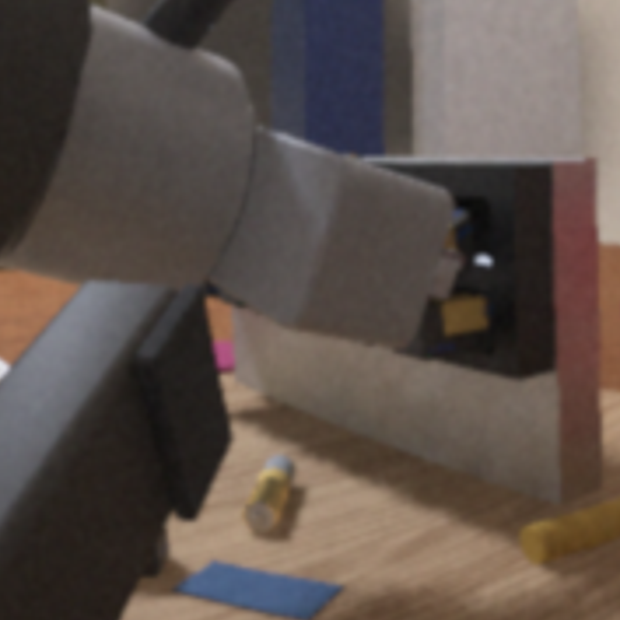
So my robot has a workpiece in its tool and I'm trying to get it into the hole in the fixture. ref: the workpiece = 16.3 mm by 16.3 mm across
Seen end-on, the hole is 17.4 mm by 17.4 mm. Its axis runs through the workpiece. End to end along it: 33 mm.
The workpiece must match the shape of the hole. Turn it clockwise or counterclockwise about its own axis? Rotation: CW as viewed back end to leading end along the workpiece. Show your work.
Across its leading end, its midline runs from (450, 209) to (458, 249)
Matched to the hole, that would run from (446, 208) to (461, 250)
So it's rolled about 12° clockwise
=> counterclockwise
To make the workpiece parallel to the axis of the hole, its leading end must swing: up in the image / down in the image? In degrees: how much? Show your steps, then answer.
Leading end at (454, 229)
10 mm back along its center line: (433, 245)
If it were straight, that would be at (428, 232)
The difference has a component of 14.0 px down in the image
At about 3.38 px/mm, that's 14.0 / 3.38 = 4.1 mm
Its back end leans asin(4.1 / 10) = 24° that way, so its leading end points up in the image
=> down, 24°
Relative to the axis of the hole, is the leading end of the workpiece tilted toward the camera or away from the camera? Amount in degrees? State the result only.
away, 3°
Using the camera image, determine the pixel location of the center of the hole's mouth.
(467, 228)
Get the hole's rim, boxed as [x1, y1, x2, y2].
[448, 199, 487, 259]
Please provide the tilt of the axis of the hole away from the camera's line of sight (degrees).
49°
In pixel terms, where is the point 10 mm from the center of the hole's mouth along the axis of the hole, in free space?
(442, 231)
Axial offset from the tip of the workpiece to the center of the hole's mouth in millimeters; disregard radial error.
5.4 mm
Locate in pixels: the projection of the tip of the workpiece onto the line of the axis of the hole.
(454, 230)
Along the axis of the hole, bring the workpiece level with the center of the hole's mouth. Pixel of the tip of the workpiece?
(467, 228)
